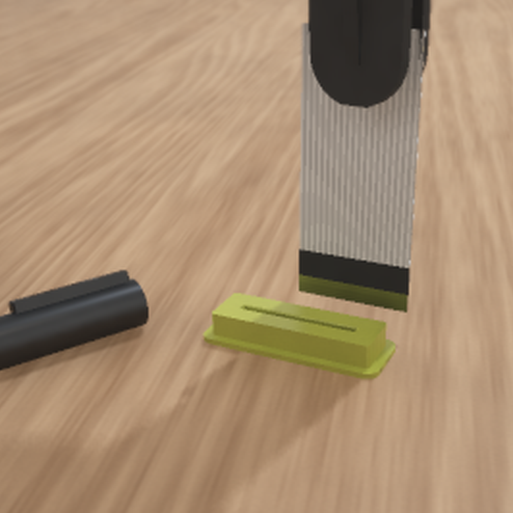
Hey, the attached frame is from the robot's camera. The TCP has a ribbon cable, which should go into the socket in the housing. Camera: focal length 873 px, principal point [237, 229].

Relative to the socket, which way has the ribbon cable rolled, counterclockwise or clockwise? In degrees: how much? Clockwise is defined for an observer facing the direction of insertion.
counterclockwise, 1°
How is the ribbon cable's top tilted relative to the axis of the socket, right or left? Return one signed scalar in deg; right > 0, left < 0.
1
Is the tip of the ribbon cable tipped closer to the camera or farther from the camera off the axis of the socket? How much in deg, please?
0°
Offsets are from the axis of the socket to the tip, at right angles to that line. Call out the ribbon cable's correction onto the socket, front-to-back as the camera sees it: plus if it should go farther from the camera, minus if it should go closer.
-7 mm
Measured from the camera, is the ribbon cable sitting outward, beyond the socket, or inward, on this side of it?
Outward
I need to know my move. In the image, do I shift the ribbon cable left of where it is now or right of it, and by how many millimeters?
Left of it, 11 mm
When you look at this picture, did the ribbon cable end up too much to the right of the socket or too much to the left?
right
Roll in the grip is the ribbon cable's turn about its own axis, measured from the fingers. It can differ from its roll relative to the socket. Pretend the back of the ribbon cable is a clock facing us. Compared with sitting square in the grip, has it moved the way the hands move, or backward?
It has moved backward, 13°.
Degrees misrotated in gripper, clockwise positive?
-13°
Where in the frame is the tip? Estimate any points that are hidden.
[351, 301]
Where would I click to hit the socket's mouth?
[297, 317]
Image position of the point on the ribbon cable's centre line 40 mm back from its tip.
[358, 118]
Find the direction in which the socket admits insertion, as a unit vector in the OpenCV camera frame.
[0.03, 0.93, 0.37]
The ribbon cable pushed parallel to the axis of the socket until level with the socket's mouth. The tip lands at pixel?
[351, 302]
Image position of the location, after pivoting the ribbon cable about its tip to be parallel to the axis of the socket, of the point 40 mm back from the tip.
[355, 118]
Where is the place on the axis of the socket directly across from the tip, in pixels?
[297, 316]
